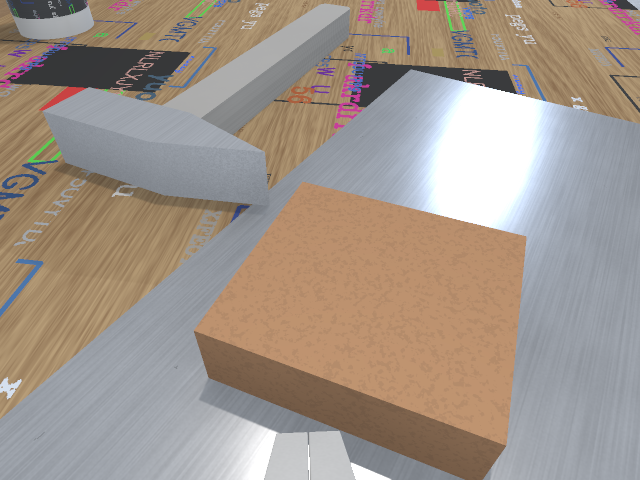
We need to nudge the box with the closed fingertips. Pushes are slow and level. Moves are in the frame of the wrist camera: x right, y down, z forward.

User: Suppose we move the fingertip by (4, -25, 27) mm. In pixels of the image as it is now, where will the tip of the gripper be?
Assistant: (325, 328)

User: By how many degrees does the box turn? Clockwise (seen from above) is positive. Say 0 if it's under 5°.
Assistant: 8
